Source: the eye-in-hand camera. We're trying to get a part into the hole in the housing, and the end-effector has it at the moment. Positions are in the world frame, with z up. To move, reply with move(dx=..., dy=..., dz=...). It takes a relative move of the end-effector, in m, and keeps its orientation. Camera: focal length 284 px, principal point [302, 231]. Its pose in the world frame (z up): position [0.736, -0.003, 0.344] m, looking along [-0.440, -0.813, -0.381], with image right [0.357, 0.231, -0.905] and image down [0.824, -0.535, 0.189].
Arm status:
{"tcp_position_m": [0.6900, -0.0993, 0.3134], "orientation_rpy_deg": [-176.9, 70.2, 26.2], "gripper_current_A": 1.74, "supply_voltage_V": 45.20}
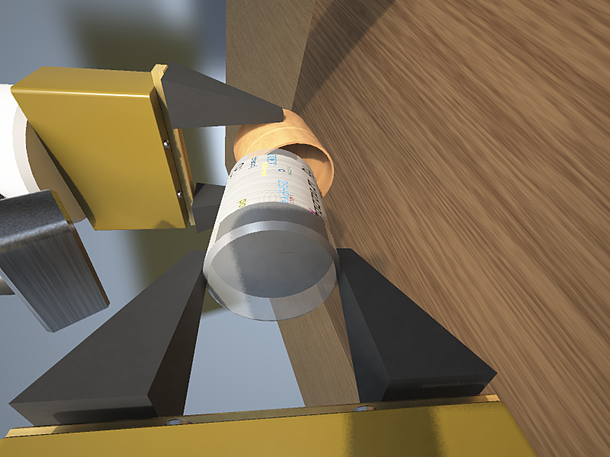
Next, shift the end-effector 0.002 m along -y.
move(dx=0.0000, dy=-0.0020, dz=0.0000)

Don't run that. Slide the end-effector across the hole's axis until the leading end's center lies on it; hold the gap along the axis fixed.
move(dx=0.0023, dy=-0.0047, dz=-0.0151)
